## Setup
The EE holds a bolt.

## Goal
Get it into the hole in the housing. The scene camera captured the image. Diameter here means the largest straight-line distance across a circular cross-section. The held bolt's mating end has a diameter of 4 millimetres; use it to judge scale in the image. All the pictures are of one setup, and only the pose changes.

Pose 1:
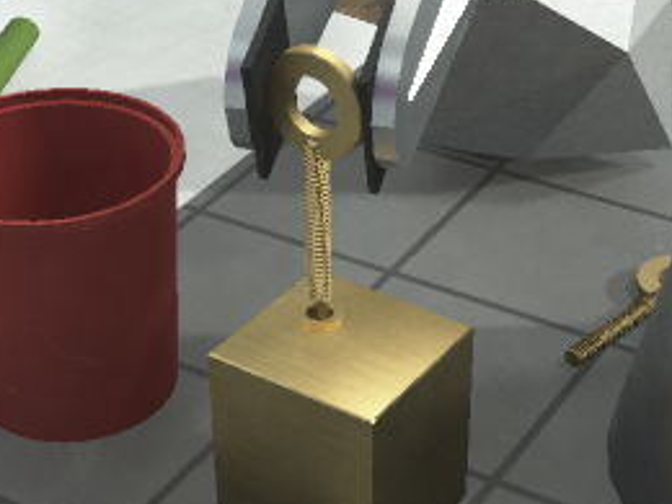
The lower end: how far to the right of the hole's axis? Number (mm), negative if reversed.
0.0
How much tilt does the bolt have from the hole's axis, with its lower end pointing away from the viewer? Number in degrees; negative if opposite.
0

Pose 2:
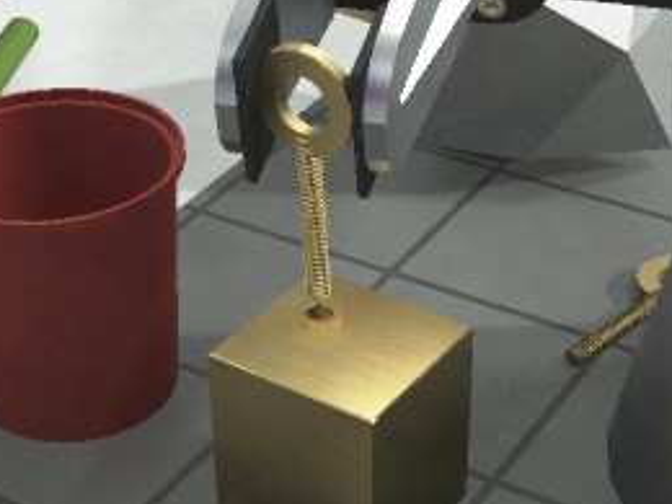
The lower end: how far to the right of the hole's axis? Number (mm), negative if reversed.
-0.1
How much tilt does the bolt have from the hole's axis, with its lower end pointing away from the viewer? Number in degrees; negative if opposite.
1

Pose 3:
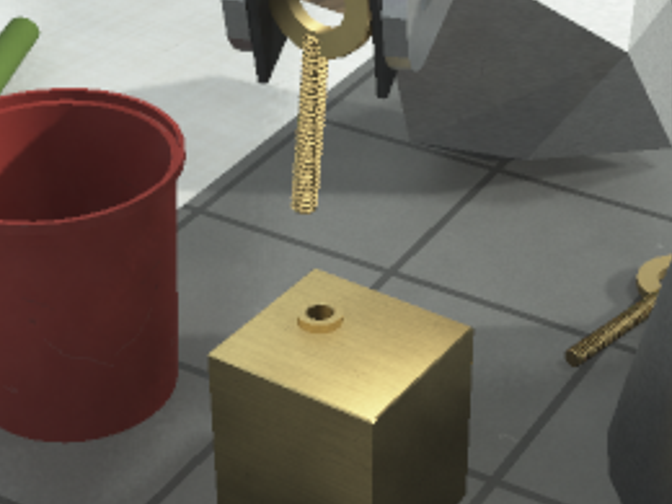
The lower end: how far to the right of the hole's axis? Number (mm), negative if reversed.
-2.1
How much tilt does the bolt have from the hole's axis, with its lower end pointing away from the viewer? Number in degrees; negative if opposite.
3

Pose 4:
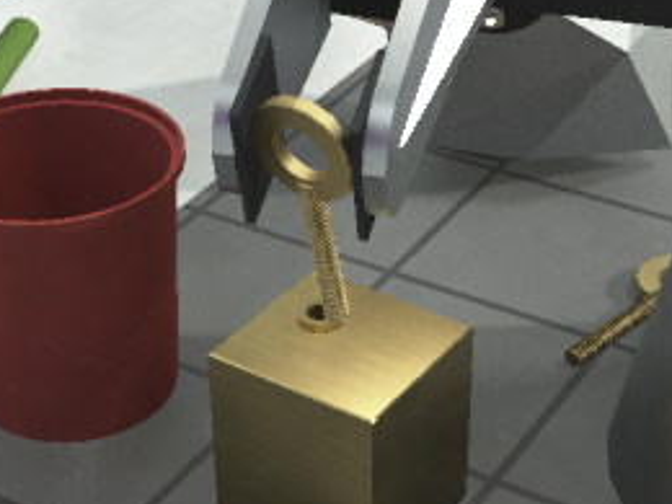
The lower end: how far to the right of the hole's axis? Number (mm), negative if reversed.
2.9
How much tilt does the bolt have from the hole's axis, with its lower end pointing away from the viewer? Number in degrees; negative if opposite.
10

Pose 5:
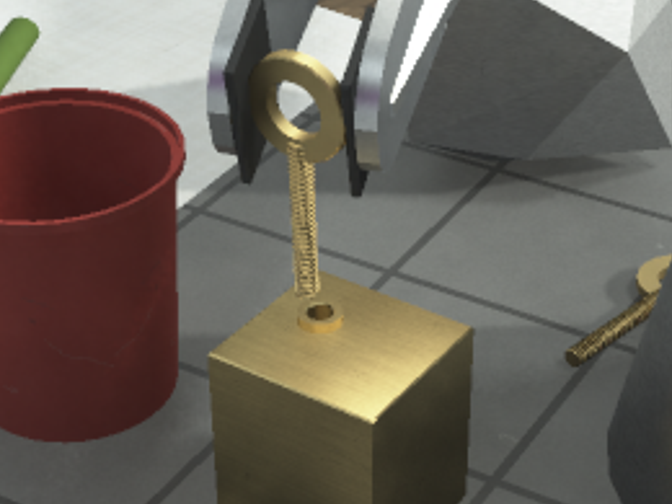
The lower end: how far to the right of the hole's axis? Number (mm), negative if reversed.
-2.0
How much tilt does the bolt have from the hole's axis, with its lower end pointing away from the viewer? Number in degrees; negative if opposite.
4

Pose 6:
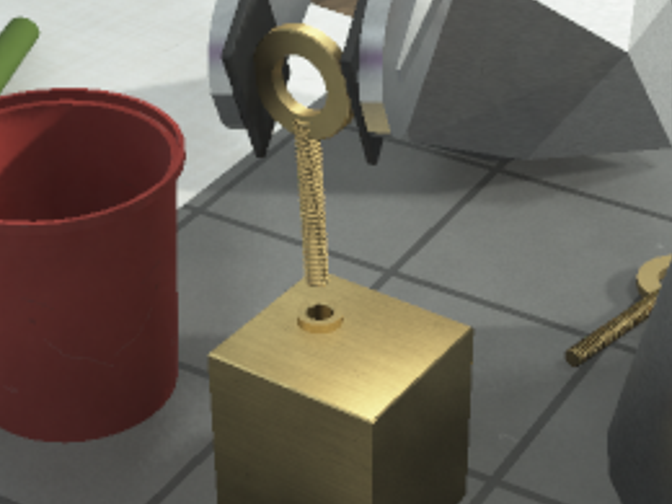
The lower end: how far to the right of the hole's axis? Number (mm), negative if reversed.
-0.4
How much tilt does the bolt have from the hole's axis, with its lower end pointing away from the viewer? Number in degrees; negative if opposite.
-1

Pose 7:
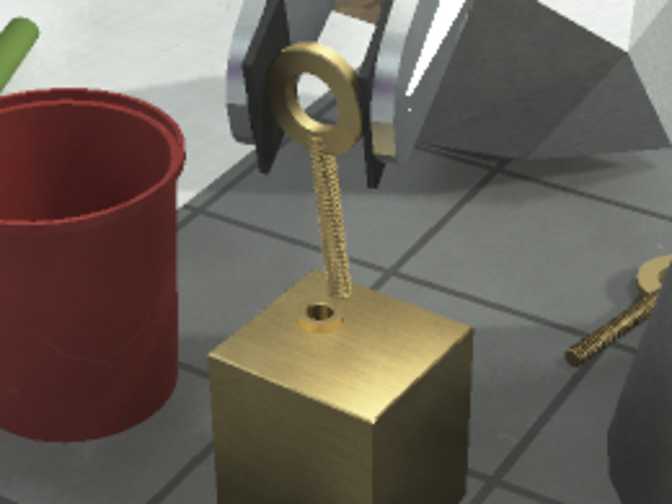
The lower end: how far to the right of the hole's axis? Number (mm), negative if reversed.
3.3
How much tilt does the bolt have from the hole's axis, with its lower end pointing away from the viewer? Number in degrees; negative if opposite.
-2

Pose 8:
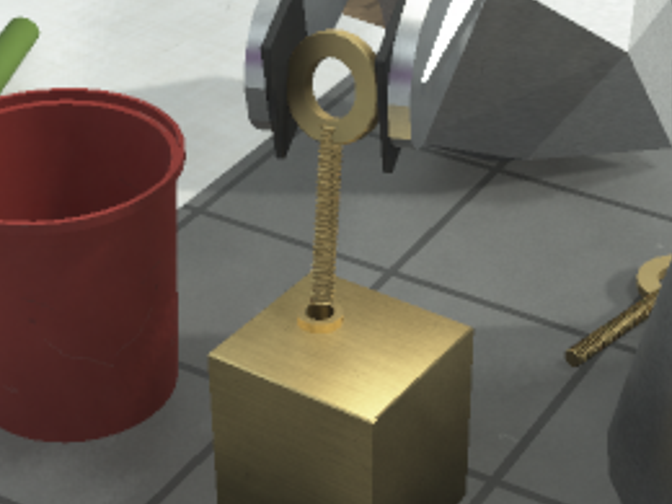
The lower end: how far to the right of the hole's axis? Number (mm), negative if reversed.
0.4
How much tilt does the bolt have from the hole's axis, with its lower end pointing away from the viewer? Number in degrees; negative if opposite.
-17
